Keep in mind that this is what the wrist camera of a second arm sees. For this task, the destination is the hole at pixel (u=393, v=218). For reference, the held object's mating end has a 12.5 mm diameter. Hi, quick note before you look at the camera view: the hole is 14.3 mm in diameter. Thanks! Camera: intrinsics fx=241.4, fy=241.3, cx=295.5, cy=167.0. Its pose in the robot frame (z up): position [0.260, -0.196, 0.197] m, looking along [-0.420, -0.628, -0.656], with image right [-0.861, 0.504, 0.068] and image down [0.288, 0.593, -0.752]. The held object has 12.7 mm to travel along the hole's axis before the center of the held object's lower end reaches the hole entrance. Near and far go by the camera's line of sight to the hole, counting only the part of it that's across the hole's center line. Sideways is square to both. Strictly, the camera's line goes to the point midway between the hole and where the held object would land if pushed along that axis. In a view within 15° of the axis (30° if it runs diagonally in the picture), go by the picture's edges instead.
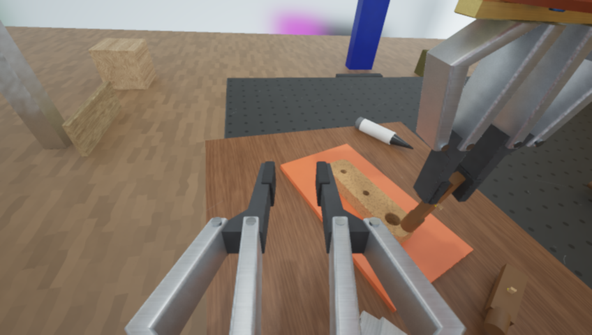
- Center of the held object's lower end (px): [407, 226]
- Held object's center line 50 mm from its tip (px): [443, 189]
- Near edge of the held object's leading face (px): [404, 230]
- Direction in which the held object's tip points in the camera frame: [-0.18, 0.68, 0.71]
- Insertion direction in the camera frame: [-0.07, 0.75, 0.66]
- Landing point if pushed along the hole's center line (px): [401, 234]
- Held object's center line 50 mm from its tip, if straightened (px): [433, 184]
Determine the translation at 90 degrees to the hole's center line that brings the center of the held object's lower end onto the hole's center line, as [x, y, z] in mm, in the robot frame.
[-6.4, -15.9, 0.0]
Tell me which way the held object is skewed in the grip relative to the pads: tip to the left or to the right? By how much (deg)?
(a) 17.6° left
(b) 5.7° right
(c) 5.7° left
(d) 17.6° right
c
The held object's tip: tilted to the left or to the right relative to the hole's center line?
Left
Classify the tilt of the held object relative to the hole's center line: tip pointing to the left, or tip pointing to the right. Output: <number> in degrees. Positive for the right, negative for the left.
-8.3
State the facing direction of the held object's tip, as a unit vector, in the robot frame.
[0.05, -0.14, -0.99]
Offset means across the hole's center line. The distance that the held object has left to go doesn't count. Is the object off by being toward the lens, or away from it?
Toward the lens, 11.6 mm.
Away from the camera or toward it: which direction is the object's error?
Toward the camera.
